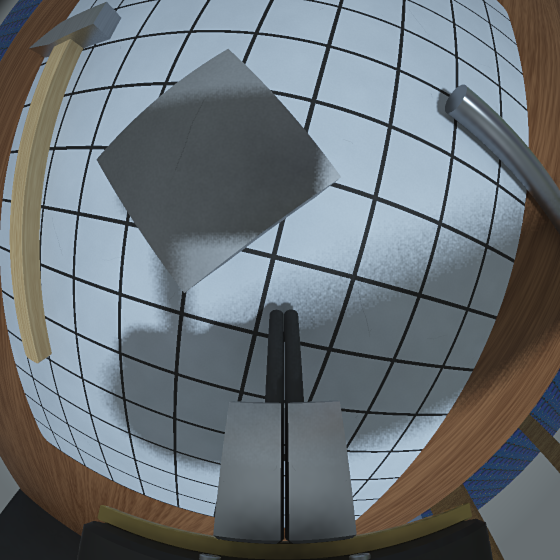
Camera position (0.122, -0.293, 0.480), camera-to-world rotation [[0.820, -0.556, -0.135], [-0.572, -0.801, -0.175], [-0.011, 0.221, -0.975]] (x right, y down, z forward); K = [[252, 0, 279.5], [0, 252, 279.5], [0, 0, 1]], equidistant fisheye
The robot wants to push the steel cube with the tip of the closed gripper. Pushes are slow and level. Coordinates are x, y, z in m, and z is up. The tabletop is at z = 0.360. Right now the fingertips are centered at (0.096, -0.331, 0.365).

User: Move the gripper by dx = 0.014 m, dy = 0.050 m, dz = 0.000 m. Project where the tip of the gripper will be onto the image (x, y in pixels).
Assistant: (246, 217)

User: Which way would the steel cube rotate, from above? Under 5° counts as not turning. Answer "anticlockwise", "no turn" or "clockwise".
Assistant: no turn
